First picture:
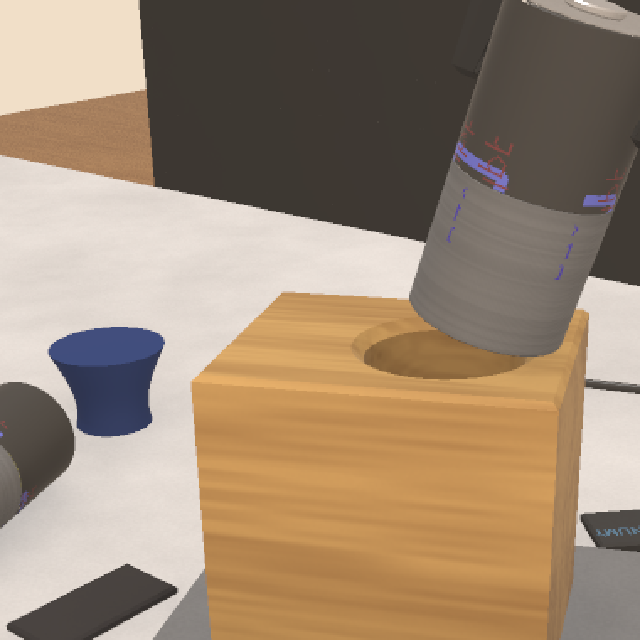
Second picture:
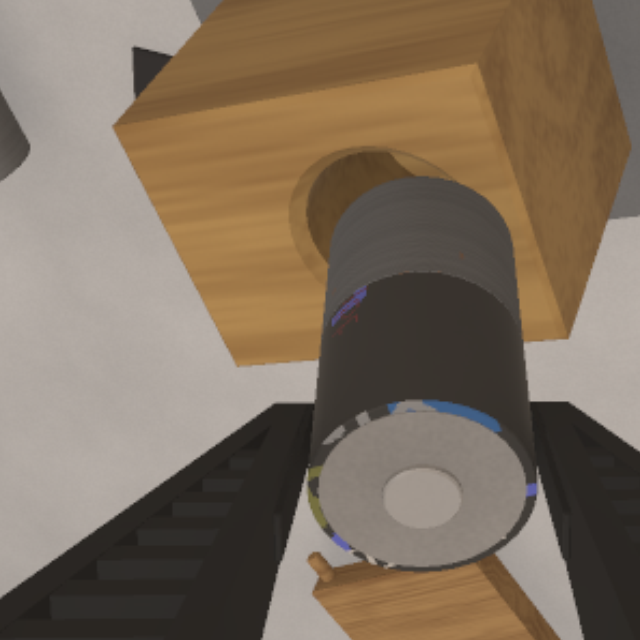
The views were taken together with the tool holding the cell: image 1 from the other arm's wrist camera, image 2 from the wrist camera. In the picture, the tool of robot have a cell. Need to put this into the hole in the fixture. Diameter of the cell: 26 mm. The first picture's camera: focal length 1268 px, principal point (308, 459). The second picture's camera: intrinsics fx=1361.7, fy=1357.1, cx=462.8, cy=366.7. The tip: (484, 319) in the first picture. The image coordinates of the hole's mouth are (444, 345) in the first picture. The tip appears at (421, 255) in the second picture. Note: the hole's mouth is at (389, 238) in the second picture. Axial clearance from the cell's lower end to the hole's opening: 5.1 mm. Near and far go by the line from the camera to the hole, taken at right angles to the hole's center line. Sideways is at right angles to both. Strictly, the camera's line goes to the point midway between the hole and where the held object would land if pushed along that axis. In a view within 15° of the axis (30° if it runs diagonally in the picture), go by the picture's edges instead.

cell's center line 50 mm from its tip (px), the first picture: (593, 10)
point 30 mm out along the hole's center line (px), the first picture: (446, 164)
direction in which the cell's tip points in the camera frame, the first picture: [-0.25, 0.83, 0.50]
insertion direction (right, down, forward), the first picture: [0.03, 0.91, 0.42]
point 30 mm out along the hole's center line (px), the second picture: (320, 369)
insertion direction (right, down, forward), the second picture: [0.26, -0.64, 0.72]
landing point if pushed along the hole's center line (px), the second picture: (431, 235)
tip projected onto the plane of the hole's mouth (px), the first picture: (484, 348)

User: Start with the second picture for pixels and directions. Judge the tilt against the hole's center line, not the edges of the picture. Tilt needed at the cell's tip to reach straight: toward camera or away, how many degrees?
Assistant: Toward, 11°

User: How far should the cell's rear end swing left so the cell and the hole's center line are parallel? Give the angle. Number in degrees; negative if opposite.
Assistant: 13

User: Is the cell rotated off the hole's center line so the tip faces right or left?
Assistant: left

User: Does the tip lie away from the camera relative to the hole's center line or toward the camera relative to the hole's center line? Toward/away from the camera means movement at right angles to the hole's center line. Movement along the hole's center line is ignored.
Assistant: toward
